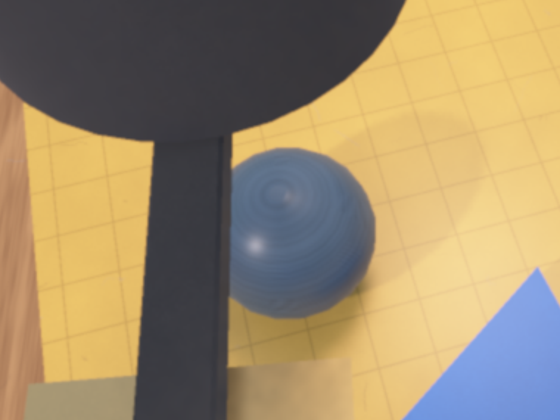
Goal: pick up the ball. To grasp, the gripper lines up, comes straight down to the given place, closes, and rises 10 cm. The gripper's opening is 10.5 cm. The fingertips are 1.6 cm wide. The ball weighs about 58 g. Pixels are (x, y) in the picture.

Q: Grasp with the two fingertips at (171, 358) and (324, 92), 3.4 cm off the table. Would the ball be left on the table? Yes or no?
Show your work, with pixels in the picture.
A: Way in: clear.
The fingers overlap it by 2.2 cm from their tips.
Width at the pads: 5.3 cm
Once gripped, the pads press on it about 15° from head-on.
Weight: about 58 g
Center of mass: (290, 232), 1.2 cm horizontally from the middle of where it's gripped
The pads can hold that.
Answer: No
